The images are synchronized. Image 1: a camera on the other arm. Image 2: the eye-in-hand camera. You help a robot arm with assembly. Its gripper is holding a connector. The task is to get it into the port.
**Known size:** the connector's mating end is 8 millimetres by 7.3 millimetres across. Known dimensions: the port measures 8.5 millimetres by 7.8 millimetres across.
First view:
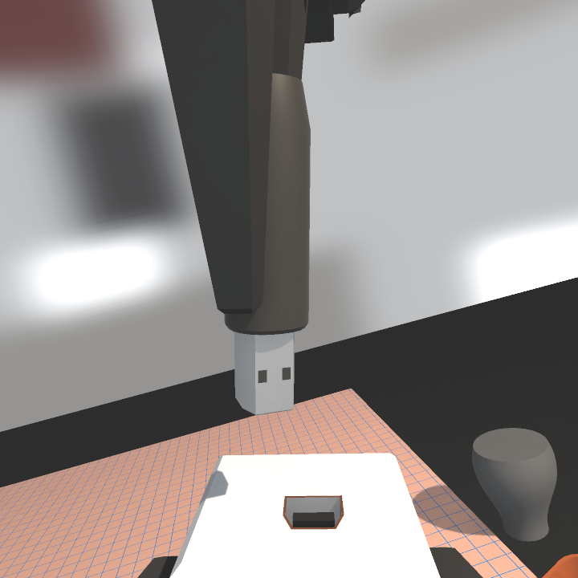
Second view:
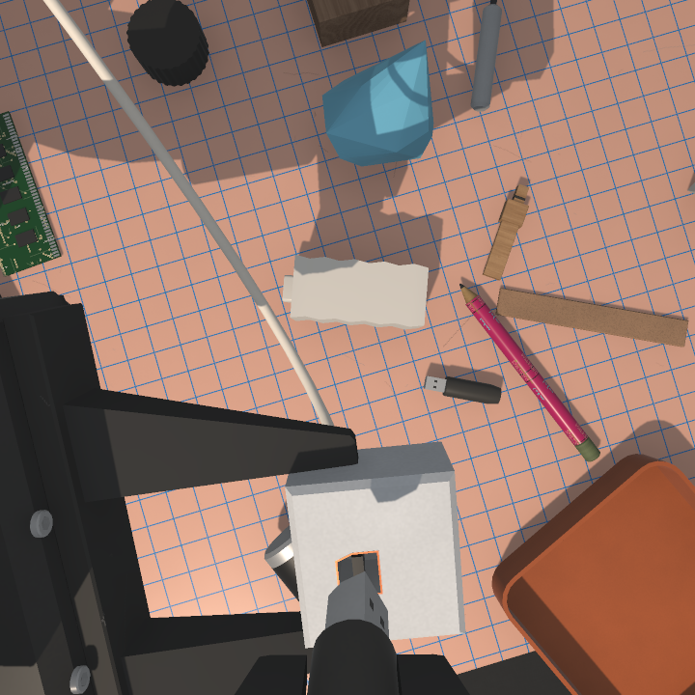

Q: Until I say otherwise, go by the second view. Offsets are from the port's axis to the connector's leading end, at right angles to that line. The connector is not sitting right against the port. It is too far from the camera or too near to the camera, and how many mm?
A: Too near to the camera, by 6.5 mm.
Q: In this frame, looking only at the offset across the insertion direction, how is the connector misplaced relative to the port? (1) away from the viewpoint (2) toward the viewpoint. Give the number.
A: 2
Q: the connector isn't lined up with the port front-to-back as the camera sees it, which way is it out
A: forward, toward the camera
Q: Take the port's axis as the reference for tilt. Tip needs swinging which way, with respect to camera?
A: Away from the camera.
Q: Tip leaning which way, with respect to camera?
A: Toward the camera.
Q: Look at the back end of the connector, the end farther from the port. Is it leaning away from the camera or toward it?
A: Away
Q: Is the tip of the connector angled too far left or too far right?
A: Too far right
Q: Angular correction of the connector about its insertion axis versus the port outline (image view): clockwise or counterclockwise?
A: clockwise
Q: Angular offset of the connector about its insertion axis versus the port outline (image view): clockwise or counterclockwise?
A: counterclockwise
